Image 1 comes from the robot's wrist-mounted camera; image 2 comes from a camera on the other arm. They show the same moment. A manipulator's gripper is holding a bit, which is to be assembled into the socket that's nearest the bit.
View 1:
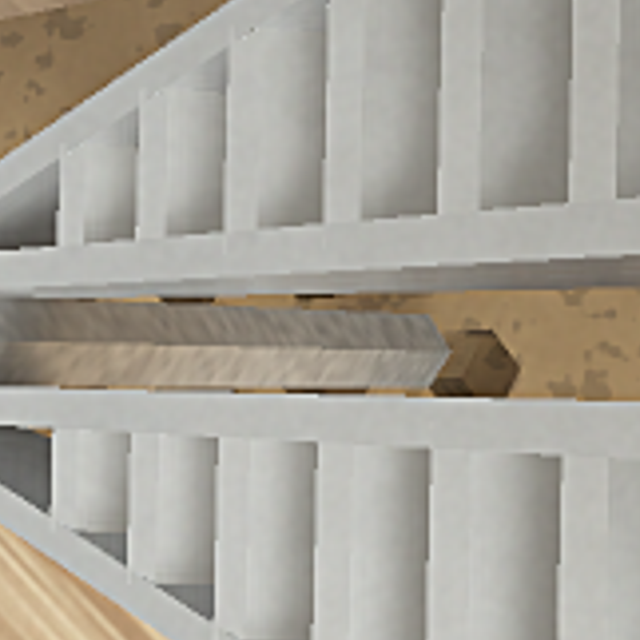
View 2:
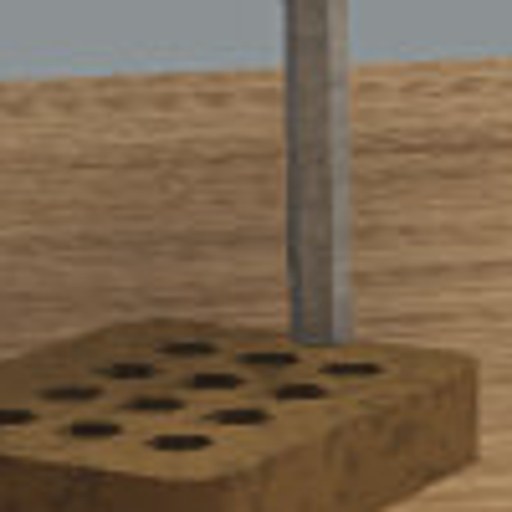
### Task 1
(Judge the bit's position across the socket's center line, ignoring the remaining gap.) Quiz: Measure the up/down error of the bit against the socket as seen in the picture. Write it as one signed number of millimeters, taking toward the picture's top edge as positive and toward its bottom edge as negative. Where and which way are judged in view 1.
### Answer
+1 mm

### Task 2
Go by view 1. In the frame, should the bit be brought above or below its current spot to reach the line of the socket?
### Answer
Below

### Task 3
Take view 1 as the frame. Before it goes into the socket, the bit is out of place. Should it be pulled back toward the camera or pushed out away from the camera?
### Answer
Pulled back

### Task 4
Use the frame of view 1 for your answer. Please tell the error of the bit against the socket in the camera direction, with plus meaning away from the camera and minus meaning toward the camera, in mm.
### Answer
+3 mm

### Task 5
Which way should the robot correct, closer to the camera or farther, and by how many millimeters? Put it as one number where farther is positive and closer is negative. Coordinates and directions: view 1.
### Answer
-3 mm

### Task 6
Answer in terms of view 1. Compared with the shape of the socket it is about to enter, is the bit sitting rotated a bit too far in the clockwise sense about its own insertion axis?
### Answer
Yes
